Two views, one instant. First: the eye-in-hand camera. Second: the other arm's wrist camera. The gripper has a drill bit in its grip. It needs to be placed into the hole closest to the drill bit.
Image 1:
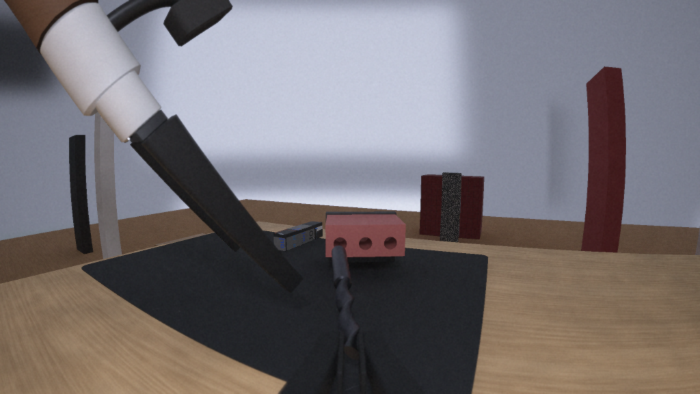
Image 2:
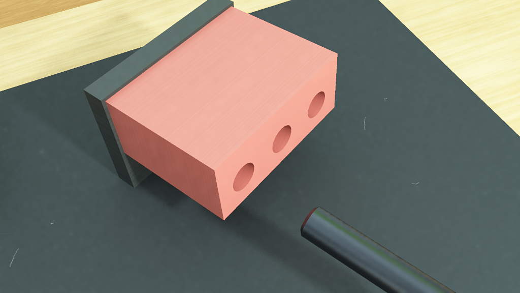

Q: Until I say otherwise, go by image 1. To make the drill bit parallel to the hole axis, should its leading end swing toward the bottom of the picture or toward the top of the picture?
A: Down
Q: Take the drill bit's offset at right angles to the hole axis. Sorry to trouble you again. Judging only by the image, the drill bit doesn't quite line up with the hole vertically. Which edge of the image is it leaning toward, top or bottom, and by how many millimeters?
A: Top, 1.3 mm
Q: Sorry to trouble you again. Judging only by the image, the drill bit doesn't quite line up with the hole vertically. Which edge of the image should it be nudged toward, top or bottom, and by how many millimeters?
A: Bottom, 1.3 mm
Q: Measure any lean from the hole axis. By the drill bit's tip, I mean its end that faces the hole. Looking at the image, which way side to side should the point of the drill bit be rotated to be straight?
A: Right
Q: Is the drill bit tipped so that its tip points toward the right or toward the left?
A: Its tip points toward the left.
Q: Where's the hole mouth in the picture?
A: [340, 243]
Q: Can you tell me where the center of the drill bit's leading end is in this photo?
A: [338, 251]
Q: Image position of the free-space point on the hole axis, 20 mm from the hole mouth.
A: [340, 249]
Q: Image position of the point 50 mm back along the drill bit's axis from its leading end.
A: [342, 279]
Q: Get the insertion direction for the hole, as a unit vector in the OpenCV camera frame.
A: [-0.04, -0.11, 0.99]
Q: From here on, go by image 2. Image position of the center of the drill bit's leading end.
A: [308, 219]
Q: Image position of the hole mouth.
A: [243, 177]
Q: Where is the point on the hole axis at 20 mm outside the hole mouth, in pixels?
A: [286, 203]
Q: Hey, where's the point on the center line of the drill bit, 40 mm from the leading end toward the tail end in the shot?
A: [411, 286]
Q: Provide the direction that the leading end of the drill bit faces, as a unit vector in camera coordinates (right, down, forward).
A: [-0.80, -0.49, 0.33]
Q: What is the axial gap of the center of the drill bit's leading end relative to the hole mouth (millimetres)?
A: 30.7 mm
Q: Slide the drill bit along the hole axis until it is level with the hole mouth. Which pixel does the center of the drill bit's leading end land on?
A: [240, 177]
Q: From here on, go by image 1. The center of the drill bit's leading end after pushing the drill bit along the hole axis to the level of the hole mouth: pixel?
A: [338, 242]
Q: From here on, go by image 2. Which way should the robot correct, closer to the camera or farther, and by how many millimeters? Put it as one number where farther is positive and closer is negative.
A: +1.9 mm
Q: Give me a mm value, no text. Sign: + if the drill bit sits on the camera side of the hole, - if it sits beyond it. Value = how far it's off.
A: 1.9
